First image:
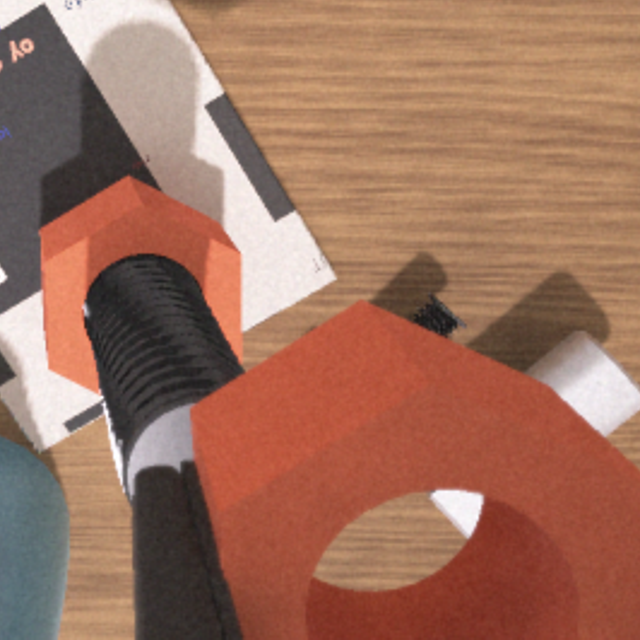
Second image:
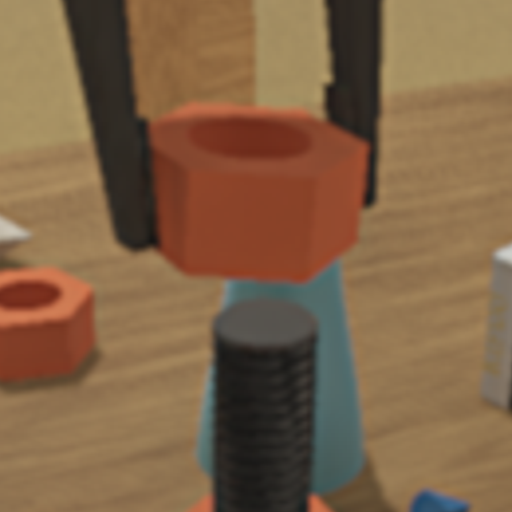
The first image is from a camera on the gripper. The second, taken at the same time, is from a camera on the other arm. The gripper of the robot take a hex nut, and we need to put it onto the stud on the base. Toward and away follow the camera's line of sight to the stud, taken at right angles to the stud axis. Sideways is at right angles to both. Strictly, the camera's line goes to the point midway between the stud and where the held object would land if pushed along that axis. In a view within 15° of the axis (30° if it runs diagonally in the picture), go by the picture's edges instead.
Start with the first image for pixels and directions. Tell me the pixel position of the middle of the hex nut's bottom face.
(371, 490)

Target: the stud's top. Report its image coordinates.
(204, 474)

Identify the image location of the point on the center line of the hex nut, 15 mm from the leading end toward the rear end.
(419, 577)

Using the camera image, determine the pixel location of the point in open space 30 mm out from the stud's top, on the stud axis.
(261, 628)

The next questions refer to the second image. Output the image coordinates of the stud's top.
(264, 320)

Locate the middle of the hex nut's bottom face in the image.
(243, 237)

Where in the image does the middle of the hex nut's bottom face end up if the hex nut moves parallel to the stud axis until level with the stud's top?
(242, 363)

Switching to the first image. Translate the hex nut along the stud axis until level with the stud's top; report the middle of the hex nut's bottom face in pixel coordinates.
(296, 374)

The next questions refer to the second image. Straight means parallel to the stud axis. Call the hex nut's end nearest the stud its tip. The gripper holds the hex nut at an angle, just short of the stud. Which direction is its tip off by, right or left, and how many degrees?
Left, 4 degrees

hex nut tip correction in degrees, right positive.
4

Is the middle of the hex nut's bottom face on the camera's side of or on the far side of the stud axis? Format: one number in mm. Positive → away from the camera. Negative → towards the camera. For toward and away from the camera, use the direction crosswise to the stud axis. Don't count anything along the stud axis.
-19

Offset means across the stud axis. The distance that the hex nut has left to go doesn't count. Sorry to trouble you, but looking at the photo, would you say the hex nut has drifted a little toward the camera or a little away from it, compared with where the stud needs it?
toward

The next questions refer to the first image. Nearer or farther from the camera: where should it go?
farther

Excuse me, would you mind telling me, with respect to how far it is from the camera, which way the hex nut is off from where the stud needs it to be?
Too near the camera
